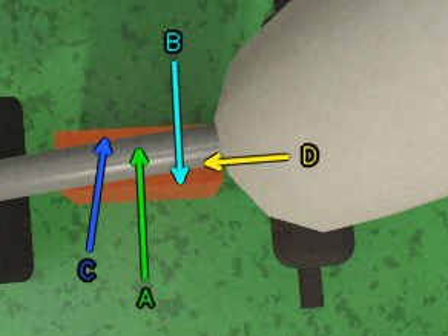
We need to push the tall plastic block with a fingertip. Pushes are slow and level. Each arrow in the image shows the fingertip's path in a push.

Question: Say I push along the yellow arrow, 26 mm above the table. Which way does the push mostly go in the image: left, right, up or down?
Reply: left

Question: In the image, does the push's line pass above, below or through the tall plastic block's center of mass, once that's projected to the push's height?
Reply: Through it

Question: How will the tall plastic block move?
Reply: It slides along with almost no turn.
